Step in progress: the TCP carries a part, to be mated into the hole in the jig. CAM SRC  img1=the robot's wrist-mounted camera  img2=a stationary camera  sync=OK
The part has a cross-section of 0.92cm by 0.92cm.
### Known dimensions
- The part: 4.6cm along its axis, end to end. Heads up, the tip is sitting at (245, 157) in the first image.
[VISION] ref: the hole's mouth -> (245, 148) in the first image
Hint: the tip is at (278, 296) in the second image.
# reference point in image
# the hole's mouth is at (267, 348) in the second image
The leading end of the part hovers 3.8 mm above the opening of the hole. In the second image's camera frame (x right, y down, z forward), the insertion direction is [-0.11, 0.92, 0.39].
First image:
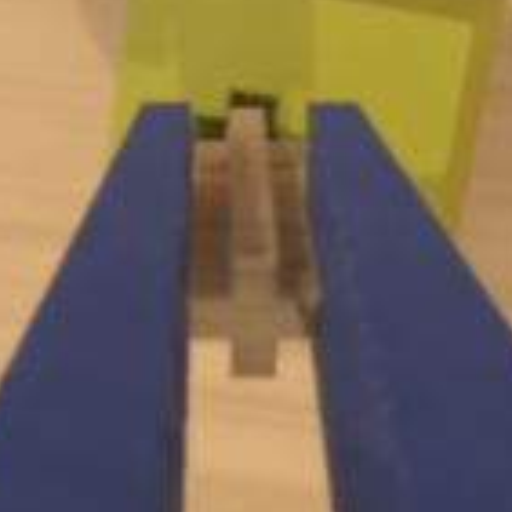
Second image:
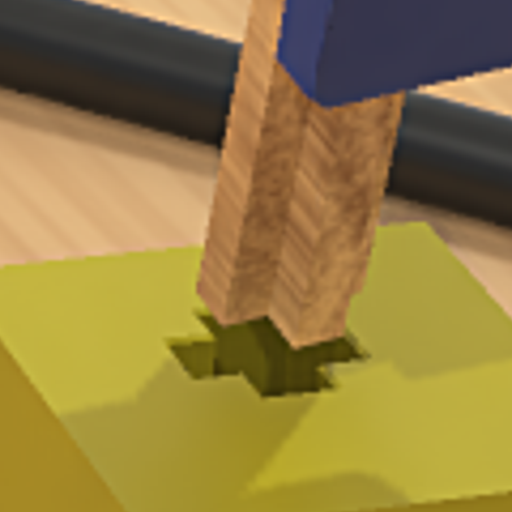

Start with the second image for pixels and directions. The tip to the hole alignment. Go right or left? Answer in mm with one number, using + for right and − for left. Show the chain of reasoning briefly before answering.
Tip at (278, 296), hole at (267, 348)
Gap along the axis ≈ 3.8 mm
Pushed straight in, it lands at (272, 355)
Its miss has a component of 6.2 px right
Scale that way ≈ 17.48 px/mm
Offset = 6.2 / 17.48 = 0.4 mm
Answer: -0.4
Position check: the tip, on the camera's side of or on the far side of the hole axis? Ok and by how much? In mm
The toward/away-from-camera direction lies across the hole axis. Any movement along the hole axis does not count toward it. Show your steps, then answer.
The second image: tip at (278, 296), hole at (267, 348)
The first image: tip at (245, 157), hole at (245, 148)
Let g be the gap along the axis, d the offset away from the second image's camera, and s the offset to the right in the second image
s ≈ 0.4 mm
In the second image it looks 3.0 mm out along the axis: 0.89 g + 0.46 d = 3.0
In the first image it looks 0.6 mm across the axis (down is positive): -0.96 d - 0.27 s = 0.6
Solving: g = 3.8 mm, d = -0.7 mm
Answer: 0.7 mm to the camera's side
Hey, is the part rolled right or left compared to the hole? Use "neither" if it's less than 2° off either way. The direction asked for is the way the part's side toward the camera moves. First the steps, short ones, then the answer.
Across its tip, its midline runs from (208, 313) to (347, 279)
Matched to the hole, that would run from (203, 305) to (353, 287)
So it's rolled about 9° right
Answer: Right
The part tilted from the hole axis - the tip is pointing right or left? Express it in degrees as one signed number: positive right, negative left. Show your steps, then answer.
Tip at (278, 296)
10 mm back along its center line: (305, 161)
If it were straight, that would be at (293, 138)
The difference has a component of 14.4 px right
At about 17.83 px/mm, that's 14.4 / 17.83 = 0.8 mm
Its back end leans asin(0.8 / 10) = 5° that way, so its tip points left
Answer: -5
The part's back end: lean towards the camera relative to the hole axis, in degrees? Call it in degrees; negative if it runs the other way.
13
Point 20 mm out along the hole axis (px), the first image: (193, 191)
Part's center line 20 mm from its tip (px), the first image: (248, 216)
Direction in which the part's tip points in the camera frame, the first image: [0.00, -0.27, 0.96]
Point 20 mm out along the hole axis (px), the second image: (297, 32)
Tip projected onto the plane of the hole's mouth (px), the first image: (253, 149)
